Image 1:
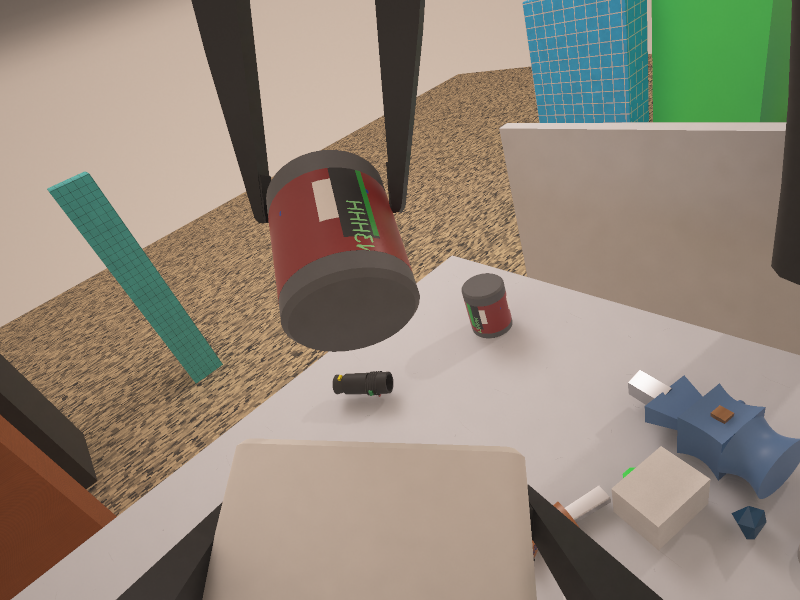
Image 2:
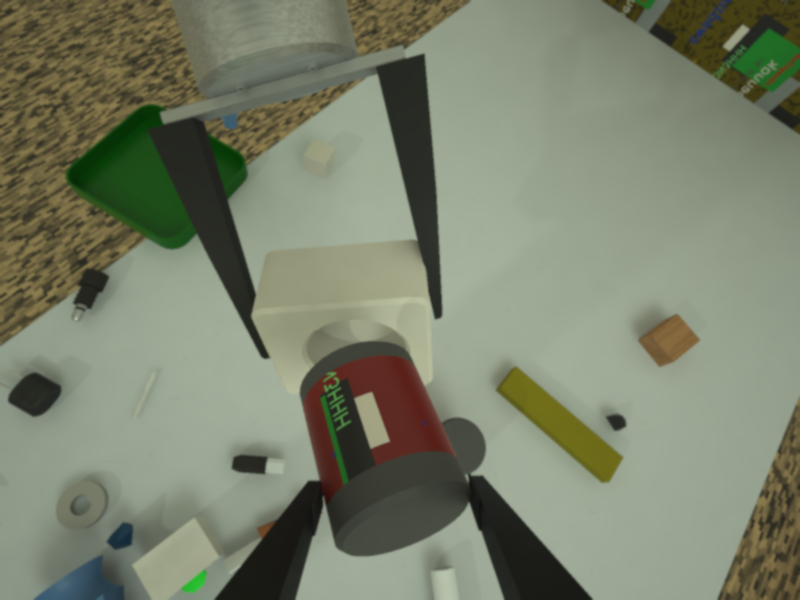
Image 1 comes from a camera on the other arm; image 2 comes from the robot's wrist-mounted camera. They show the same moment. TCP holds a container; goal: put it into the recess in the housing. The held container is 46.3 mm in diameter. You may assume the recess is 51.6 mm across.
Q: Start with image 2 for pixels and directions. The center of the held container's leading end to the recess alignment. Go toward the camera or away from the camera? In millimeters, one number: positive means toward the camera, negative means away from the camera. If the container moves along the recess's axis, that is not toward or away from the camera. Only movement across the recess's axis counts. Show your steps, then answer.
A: Image 2: leading end at (356, 376), recess at (356, 354)
Image 1: leading end at (353, 318), recess at (379, 472)
Let g be the gap along the axis, d the offset away from image 2's camera, and s the offset to the right in image 2
s ≈ 0.4 mm
In image 2 it looks 8.8 mm out along the axis: 0.81 g + 0.59 d = 8.8
In image 1 it looks 46.6 mm out along the axis: 0.98 g - 0.21 d - 0.07 s = 46.6
Solving: g = 39.2 mm, d = -38.9 mm
Answer: -38.9

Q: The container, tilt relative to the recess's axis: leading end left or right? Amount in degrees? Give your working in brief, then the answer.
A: Leading end at (356, 376)
50 mm back along its center line: (397, 496)
If it were straight, that would be at (352, 506)
The difference has a component of 44.8 px right
At about 3.04 px/mm, that's 44.8 / 3.04 = 14.7 mm
Its tail end leans asin(14.7 / 50) = 17° that way, so its leading end points left
Answer: Left, 17°

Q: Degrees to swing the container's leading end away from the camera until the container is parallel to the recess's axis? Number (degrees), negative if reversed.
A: -3
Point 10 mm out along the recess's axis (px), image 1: (382, 443)
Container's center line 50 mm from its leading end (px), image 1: (329, 211)
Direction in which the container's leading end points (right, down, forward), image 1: [0.23, 0.79, -0.56]
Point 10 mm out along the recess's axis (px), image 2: (355, 370)
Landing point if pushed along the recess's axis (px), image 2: (358, 303)
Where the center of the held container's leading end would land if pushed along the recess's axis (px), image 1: (337, 438)

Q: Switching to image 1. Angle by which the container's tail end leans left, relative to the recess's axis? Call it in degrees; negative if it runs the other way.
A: 17

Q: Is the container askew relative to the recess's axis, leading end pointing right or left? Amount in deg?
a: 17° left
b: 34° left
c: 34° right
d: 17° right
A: d
